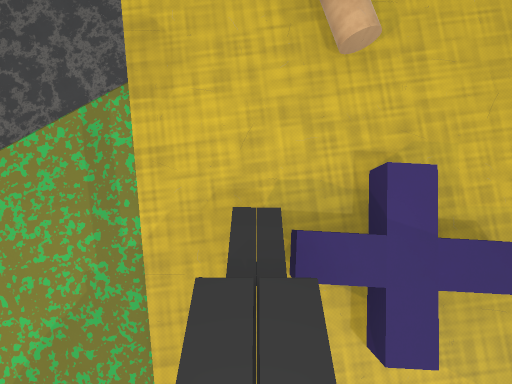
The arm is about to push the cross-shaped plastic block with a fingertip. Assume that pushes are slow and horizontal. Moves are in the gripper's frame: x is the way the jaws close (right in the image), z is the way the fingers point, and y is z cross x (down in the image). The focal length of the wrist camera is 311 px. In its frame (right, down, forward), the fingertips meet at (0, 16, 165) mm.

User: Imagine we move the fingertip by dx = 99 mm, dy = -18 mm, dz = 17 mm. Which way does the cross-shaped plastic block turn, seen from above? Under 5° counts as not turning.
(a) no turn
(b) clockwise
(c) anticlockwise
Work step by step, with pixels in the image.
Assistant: The push goes from (256, 223) to (440, 177).
In the image, it goes mostly right.
The center of mass is at (400, 259). Projected to the push's height, it's at (406, 261).
The push's line passes above the center of mass.
Pushing right, above the center of mass, turns it clockwise.
Answer: b
